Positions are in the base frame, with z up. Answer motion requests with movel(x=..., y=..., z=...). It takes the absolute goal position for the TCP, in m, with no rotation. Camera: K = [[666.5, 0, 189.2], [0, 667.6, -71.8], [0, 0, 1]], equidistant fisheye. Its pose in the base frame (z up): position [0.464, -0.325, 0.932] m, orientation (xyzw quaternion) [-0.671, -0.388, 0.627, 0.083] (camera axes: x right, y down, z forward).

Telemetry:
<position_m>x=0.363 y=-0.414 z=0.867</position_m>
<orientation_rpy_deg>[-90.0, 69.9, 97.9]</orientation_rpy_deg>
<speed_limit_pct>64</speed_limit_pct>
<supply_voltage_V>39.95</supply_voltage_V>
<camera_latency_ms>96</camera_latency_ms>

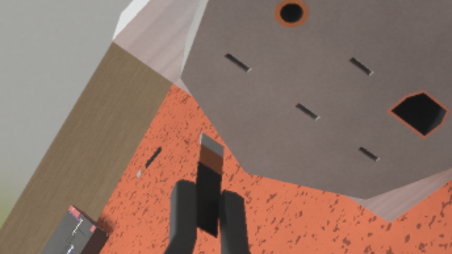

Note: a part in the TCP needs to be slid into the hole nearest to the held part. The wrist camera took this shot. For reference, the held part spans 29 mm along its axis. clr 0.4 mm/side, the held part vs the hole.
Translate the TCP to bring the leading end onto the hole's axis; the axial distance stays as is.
movel(x=0.363, y=-0.409, z=0.864)
